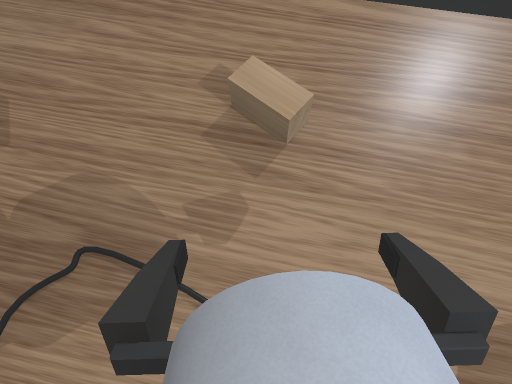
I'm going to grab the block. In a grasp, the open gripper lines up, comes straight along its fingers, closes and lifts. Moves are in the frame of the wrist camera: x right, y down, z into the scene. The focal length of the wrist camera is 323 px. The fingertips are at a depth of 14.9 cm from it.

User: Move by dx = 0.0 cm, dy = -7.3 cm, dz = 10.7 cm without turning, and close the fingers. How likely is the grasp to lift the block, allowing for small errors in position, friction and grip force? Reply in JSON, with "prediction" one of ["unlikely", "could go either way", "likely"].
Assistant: {"prediction": "unlikely"}

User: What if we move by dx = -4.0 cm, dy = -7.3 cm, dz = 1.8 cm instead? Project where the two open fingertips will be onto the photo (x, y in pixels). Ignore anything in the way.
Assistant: [117, 101] and [289, 95]

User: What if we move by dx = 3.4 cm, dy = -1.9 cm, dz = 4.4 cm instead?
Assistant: [259, 203] and [407, 198]
